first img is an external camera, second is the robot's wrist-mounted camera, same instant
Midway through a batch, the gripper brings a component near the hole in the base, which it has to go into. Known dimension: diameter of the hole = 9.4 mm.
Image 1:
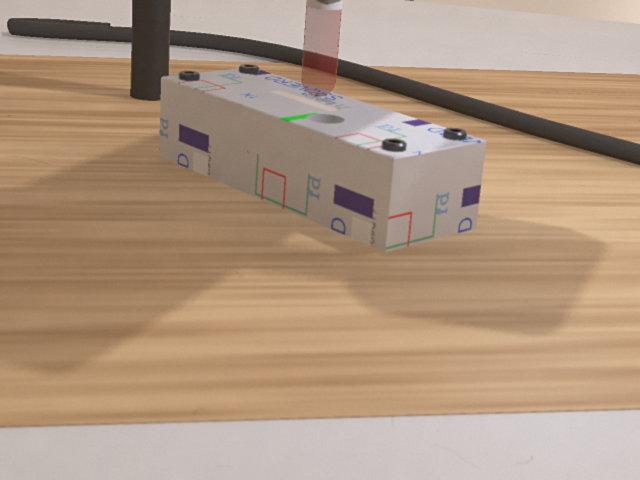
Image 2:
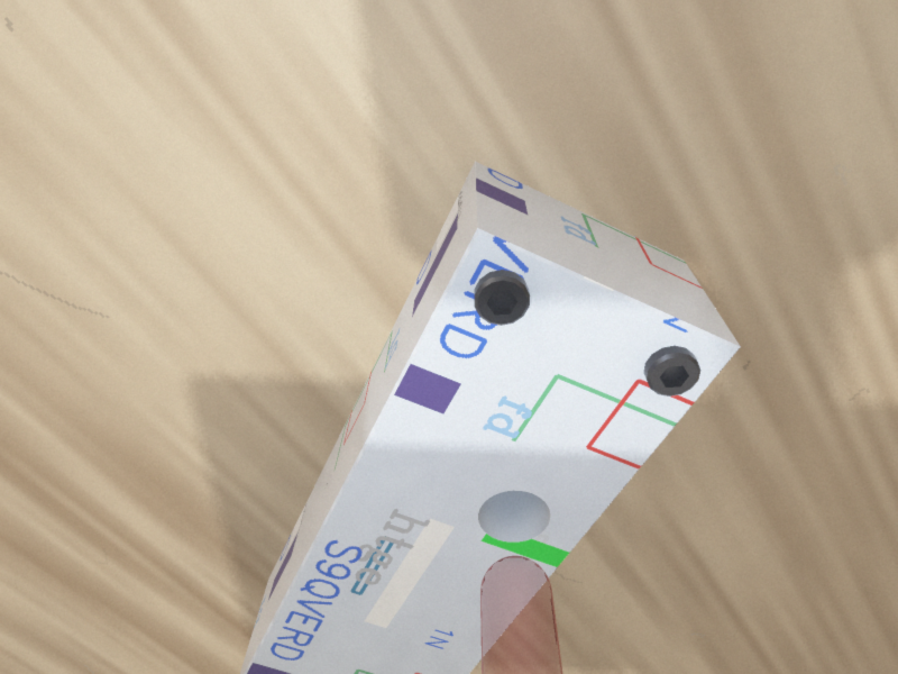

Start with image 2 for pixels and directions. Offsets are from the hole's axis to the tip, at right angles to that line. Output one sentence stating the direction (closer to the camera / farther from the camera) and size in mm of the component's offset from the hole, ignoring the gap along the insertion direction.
The component is 3 mm farther from the camera.
